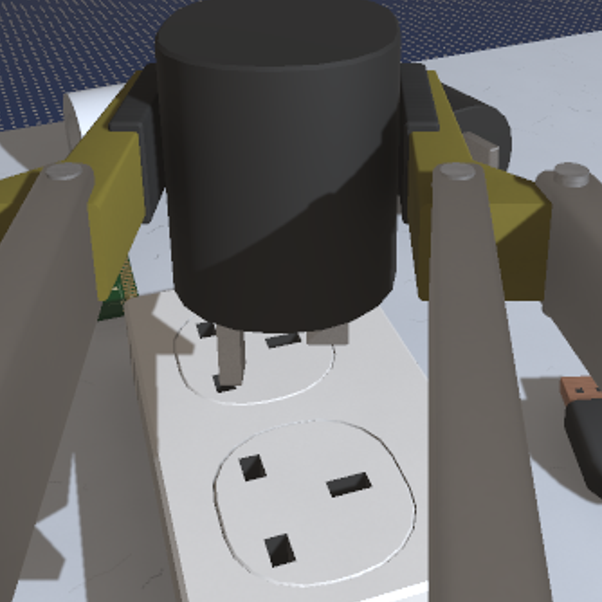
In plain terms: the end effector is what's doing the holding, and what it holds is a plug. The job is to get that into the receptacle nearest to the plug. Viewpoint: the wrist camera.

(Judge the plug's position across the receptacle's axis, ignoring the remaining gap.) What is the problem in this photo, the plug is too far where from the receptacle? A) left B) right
A
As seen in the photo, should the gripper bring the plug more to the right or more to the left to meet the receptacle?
It should bring it more to the right.
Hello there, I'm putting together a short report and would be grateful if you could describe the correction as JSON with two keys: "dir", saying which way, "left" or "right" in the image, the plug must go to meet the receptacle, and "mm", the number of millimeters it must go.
{"dir": "right", "mm": 3.2}
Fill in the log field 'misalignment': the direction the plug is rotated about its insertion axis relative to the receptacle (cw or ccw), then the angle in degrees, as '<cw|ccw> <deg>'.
cw 19
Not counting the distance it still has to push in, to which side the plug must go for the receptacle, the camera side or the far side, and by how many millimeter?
To the camera side, 9.1 mm.
